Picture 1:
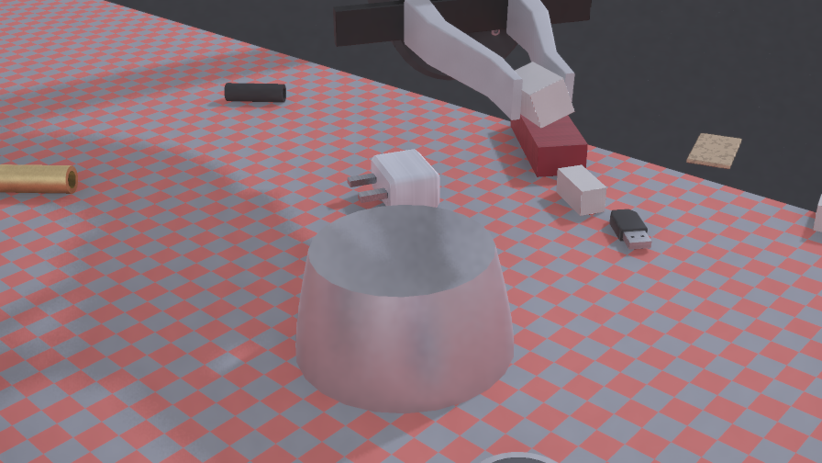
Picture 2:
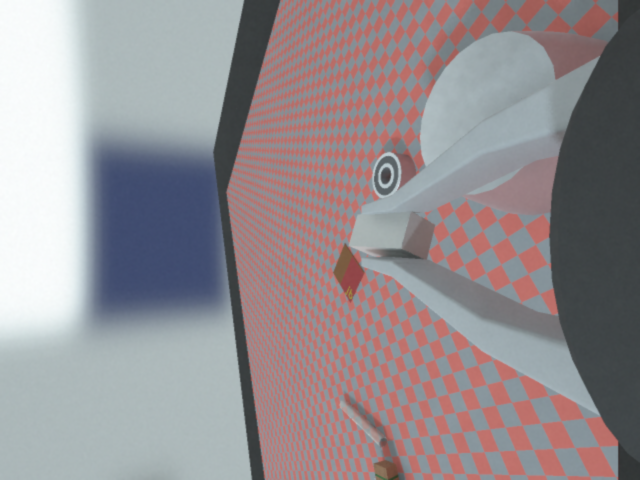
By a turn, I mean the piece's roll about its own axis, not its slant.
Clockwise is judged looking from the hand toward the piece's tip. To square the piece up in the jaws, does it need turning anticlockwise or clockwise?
anticlockwise
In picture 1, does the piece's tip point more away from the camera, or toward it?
toward
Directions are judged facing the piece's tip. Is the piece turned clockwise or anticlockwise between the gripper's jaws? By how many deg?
anticlockwise, 19.6°
